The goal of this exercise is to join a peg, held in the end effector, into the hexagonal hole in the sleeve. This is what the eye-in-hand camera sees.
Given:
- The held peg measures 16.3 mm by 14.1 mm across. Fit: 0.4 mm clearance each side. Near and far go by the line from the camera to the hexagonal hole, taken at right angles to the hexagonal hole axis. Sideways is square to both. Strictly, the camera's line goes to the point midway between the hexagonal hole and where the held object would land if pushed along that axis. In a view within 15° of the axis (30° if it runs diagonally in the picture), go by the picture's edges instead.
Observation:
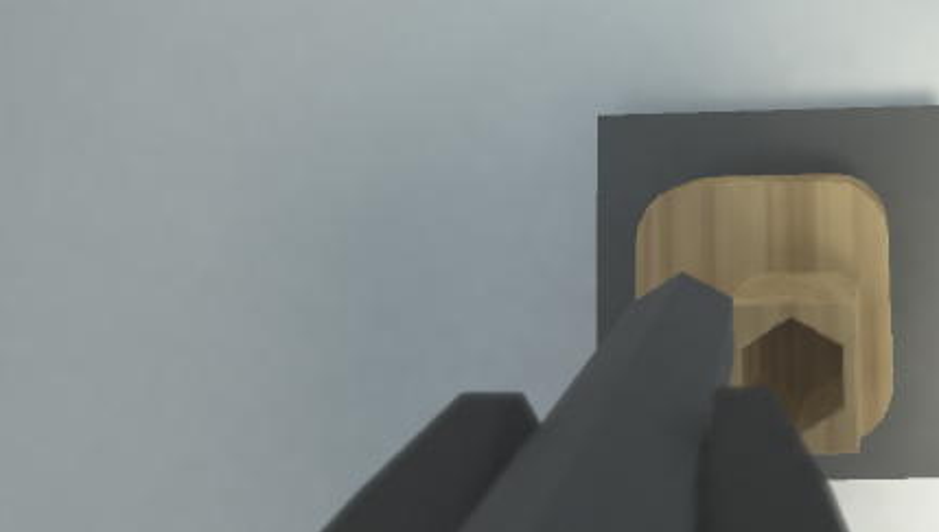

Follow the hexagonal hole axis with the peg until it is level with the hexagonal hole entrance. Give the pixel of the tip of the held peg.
[693, 318]
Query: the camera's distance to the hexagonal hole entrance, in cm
13.3 cm
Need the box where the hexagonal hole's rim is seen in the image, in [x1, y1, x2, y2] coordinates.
[741, 321, 843, 436]
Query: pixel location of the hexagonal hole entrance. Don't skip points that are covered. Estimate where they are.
[792, 378]
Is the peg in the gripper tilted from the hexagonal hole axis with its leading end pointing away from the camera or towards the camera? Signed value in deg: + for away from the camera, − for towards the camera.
4
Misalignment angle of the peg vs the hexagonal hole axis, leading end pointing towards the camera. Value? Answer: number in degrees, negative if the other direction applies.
-4
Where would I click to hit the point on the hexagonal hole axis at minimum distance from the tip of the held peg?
[787, 392]
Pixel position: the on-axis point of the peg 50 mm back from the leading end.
[617, 485]
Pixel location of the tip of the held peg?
[683, 329]
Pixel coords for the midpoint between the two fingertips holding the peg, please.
[633, 424]
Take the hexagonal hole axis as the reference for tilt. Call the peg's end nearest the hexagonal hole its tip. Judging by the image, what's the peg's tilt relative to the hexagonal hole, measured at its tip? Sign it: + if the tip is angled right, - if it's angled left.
-6°
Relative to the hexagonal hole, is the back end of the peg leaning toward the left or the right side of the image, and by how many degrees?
Toward the right side, 6 degrees
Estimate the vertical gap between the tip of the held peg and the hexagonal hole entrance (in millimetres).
6.1 mm
